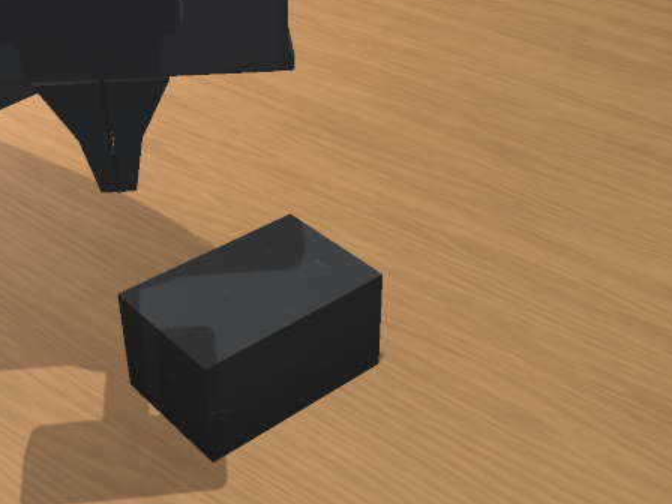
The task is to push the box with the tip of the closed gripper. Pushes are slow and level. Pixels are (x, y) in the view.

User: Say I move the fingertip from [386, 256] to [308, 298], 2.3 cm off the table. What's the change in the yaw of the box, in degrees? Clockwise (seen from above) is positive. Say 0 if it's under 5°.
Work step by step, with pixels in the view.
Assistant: In the view, it goes mostly left.
The center of mass is at [254, 330].
The push's line passes through the center of mass.
Pushing left, through the center of mass, slides it with almost no turn.
Answer: 0
